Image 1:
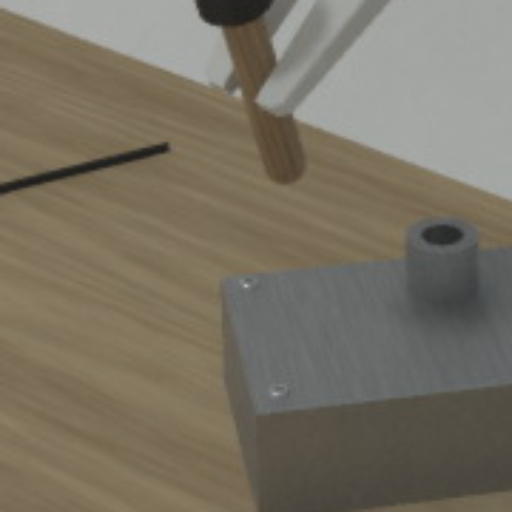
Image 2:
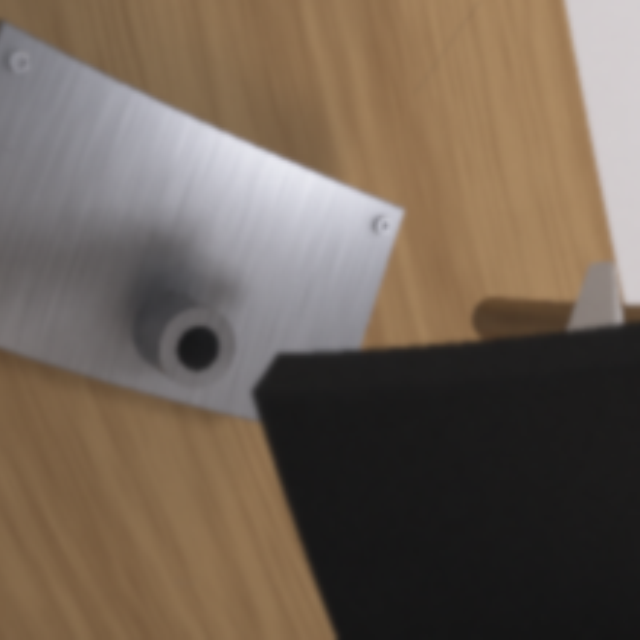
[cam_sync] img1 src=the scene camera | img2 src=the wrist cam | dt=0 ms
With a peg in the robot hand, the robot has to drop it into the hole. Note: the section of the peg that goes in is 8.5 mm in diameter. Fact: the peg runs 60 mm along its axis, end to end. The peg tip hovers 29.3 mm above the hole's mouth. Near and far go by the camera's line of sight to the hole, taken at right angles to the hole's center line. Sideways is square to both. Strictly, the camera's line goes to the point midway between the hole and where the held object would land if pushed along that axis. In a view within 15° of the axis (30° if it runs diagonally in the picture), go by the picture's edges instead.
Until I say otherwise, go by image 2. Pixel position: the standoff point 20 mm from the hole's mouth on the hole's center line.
(252, 380)
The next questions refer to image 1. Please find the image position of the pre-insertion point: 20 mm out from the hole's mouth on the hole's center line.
(442, 151)
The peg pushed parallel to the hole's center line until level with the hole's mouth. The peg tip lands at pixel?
(292, 306)
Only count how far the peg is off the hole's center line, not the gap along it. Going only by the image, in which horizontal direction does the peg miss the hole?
Leftward
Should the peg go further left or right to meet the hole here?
right
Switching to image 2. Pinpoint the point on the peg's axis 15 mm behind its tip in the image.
(547, 323)
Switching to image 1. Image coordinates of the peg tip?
(289, 178)
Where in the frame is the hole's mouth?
(442, 235)
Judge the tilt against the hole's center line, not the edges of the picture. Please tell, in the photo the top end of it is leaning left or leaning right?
left
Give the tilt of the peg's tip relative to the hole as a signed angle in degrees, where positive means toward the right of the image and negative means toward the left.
+11.3°
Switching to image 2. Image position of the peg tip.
(475, 317)
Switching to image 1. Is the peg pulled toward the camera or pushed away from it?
pulled
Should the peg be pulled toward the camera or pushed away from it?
pushed
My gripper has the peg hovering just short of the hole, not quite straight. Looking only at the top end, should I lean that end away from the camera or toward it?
Away from the camera.
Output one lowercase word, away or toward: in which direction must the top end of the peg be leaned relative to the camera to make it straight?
away
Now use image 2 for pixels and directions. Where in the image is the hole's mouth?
(198, 348)
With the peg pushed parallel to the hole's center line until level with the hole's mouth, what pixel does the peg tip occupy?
(379, 286)
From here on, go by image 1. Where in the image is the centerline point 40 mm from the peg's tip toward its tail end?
(243, 23)
